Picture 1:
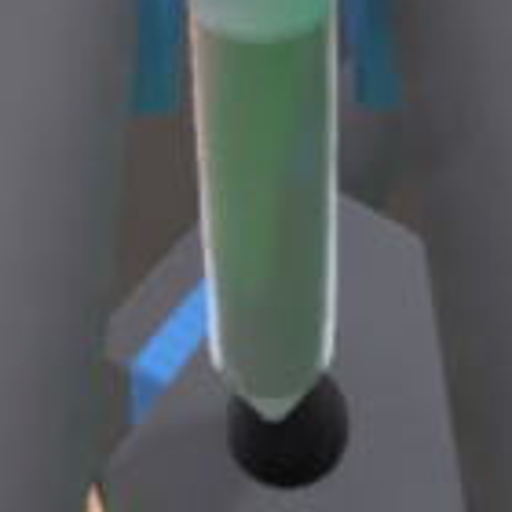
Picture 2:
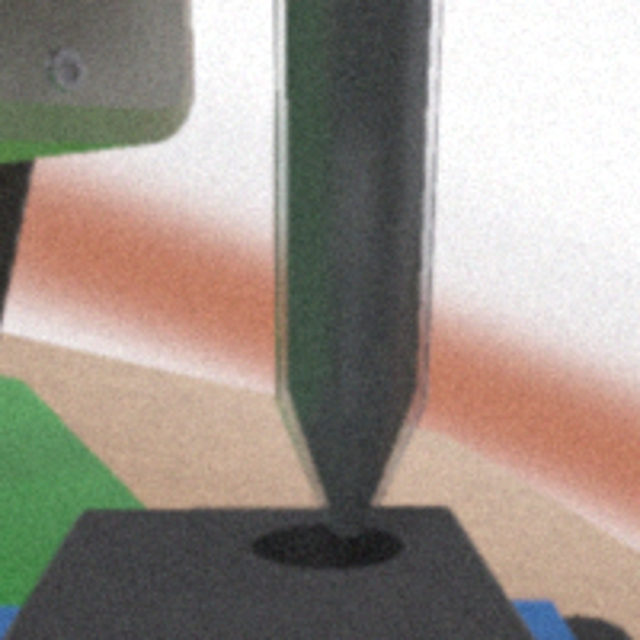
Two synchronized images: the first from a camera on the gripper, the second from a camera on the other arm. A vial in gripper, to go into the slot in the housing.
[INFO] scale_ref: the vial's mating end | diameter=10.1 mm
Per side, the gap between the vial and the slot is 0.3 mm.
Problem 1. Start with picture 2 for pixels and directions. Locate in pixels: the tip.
(349, 532)

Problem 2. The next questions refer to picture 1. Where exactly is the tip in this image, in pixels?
(273, 404)

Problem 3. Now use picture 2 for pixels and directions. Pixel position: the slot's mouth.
(328, 545)

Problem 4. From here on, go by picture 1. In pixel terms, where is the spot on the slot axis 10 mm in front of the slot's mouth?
(285, 346)

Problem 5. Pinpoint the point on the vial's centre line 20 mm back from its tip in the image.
(269, 246)

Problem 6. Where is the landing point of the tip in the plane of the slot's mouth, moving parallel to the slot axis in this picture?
(273, 411)

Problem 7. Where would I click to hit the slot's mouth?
(287, 421)

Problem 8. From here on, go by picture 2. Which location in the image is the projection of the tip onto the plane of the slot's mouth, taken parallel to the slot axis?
(348, 545)

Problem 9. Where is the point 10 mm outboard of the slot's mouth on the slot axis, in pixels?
(329, 401)

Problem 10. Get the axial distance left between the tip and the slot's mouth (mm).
0.9

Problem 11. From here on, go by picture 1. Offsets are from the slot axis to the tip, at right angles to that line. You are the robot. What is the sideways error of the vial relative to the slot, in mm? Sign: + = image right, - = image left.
-1.1 mm

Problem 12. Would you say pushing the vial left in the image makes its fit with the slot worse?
Yes
